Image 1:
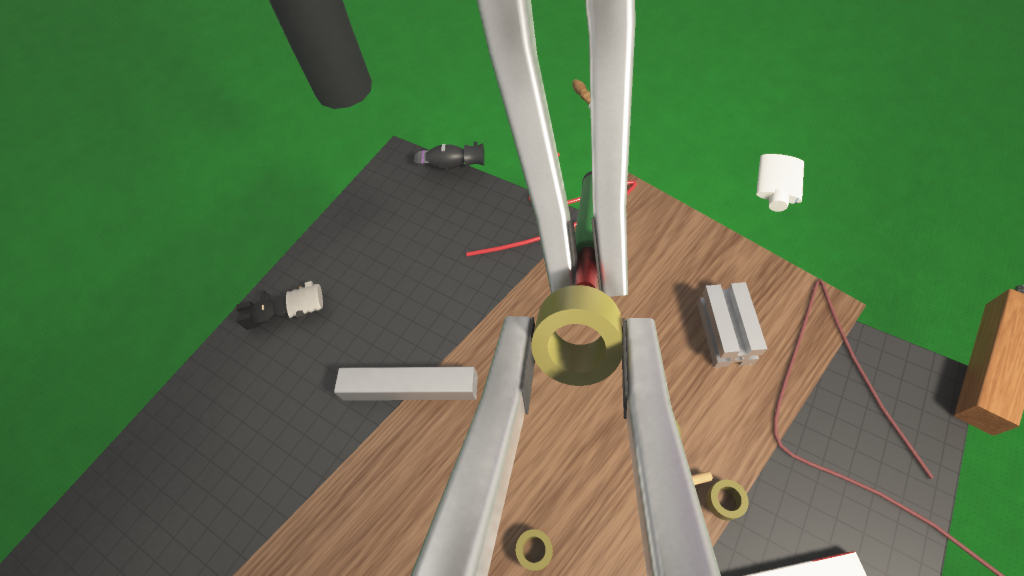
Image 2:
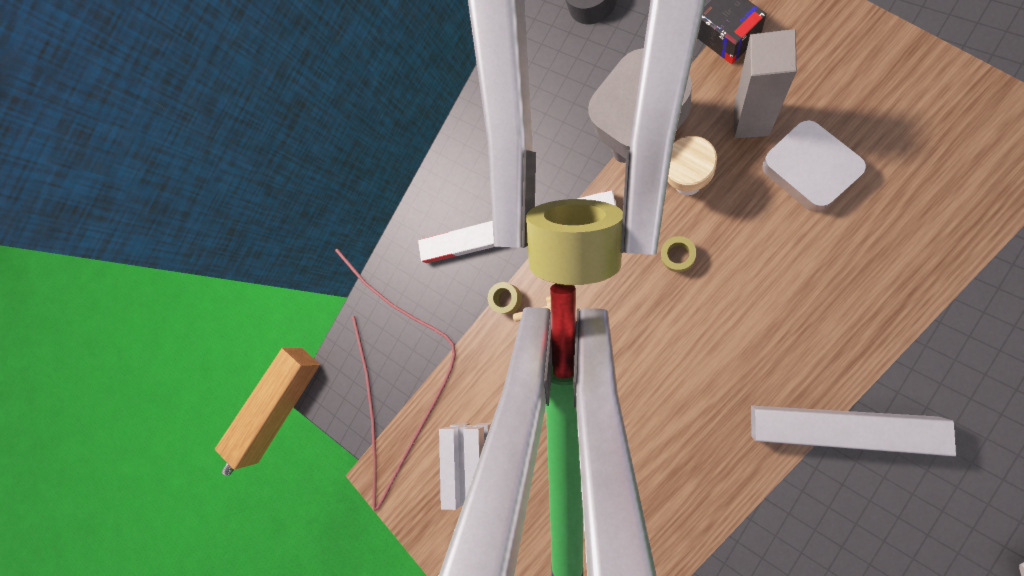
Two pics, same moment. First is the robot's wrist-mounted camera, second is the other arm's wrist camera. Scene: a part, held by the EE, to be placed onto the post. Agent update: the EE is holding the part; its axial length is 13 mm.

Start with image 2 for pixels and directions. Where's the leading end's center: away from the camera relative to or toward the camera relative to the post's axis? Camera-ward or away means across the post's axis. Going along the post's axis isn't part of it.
away
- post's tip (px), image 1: (585, 291)
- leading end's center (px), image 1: (579, 322)
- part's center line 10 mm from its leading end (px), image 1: (577, 341)
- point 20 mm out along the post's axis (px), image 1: (581, 329)
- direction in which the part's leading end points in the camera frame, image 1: [0.15, -0.44, 0.89]
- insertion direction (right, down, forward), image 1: [0.15, -0.44, 0.89]
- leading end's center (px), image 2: (574, 264)
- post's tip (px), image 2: (562, 288)
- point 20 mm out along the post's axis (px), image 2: (561, 209)
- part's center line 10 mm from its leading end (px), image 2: (574, 227)
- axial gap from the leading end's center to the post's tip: 2.6 mm
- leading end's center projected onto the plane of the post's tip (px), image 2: (574, 273)
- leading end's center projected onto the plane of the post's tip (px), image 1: (579, 317)
